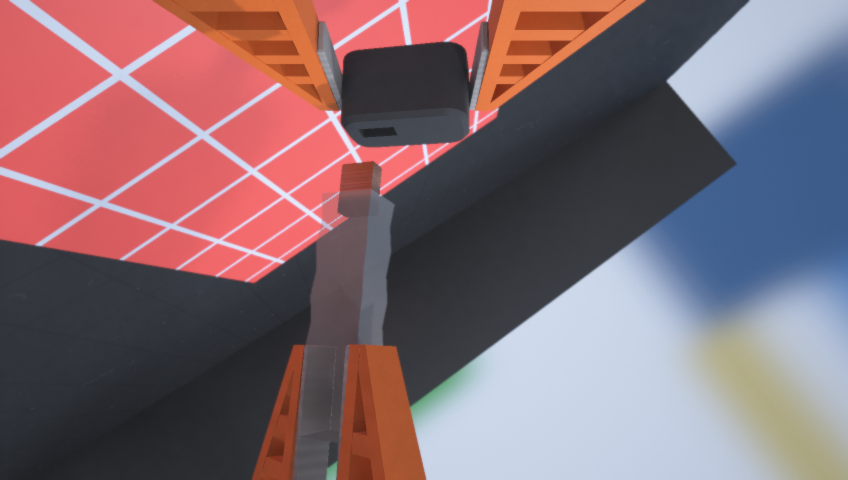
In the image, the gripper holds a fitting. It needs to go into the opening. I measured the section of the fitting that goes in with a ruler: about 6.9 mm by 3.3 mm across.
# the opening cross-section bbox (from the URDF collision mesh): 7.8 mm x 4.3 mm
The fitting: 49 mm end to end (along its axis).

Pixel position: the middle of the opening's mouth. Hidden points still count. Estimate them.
[378, 132]
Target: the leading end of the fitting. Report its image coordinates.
[362, 165]
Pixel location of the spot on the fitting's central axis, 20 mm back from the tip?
[352, 268]
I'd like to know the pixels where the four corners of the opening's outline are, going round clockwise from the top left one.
[358, 129], [393, 126], [397, 135], [363, 137]
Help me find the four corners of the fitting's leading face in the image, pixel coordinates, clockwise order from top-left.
[342, 164], [373, 160], [382, 167], [351, 170]
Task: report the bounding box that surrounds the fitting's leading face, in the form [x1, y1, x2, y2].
[342, 160, 382, 170]
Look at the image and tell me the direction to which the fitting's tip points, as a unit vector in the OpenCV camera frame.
[0.06, -0.98, 0.21]
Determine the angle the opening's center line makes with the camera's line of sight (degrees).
66
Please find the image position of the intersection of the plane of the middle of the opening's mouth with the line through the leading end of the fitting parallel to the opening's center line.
[363, 109]
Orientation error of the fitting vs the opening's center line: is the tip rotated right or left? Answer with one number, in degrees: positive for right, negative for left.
3
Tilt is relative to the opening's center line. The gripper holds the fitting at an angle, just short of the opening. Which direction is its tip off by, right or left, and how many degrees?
Right, 3 degrees
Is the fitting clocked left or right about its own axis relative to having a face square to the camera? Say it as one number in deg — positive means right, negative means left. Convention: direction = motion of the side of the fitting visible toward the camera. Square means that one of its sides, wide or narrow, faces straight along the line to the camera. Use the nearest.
-32
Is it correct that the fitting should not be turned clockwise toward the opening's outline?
No
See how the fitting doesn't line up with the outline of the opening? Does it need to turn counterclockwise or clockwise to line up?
clockwise
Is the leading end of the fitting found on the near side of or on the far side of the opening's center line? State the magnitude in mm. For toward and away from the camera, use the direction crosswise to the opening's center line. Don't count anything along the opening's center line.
10.4 mm to the near side
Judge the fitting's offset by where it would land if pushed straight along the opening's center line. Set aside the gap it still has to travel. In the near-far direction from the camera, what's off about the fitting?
It's too near the camera.
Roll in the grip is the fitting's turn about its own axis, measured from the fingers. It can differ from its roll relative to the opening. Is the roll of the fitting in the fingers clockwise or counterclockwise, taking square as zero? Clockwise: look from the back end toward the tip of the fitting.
clockwise
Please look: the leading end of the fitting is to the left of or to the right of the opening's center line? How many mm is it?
3.1 mm left
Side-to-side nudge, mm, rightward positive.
3.1 mm
